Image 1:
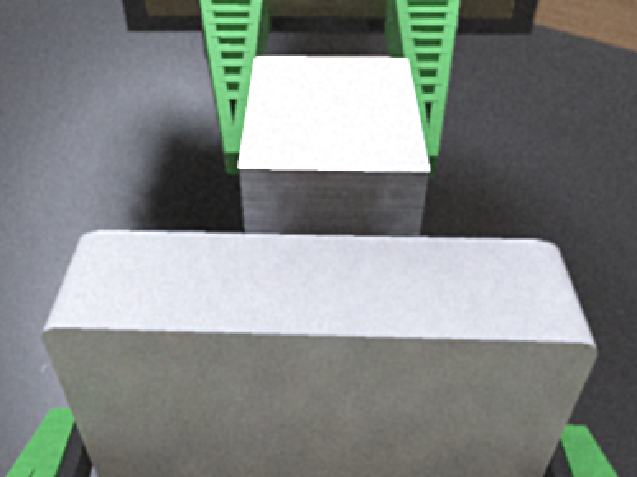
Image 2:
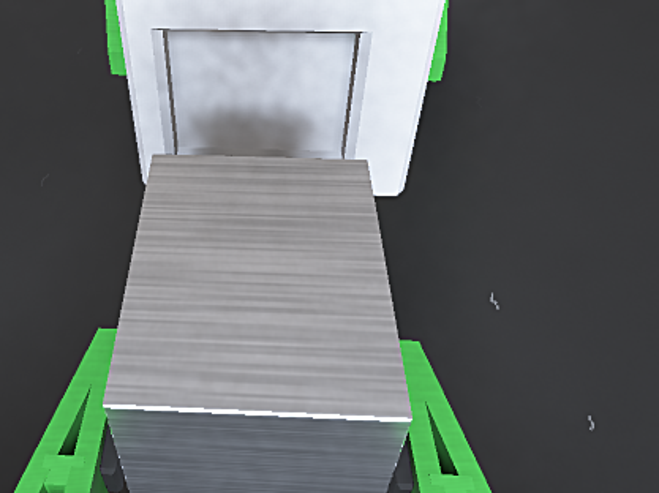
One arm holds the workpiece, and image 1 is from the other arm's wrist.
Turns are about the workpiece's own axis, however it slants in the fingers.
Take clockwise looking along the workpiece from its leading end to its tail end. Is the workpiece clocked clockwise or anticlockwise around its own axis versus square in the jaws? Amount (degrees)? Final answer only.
0 deg
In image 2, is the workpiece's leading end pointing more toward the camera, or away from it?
away
